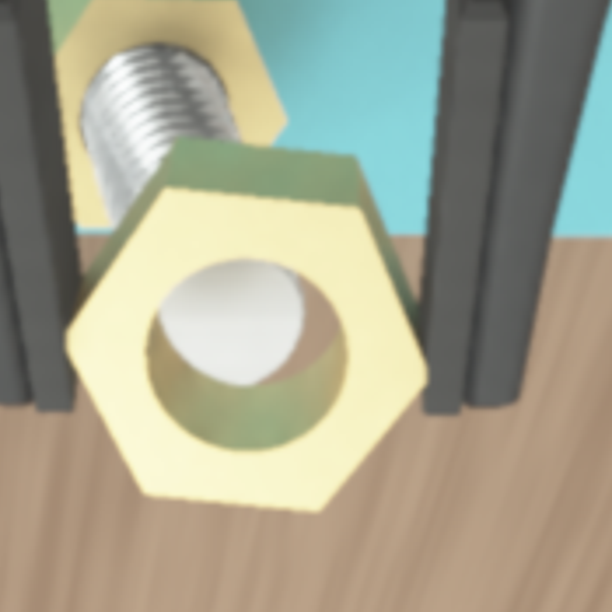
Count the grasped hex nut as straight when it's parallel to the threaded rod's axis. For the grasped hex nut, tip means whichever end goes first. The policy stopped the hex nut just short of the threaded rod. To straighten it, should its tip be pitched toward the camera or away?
Its tip should be pitched toward the camera.
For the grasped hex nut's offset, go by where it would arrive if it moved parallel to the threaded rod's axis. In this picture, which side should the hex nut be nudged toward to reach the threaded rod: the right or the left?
It should be nudged toward the left.
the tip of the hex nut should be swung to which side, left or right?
left
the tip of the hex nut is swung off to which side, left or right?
right
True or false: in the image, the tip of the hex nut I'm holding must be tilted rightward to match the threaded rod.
False
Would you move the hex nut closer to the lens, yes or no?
No
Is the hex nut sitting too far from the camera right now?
No
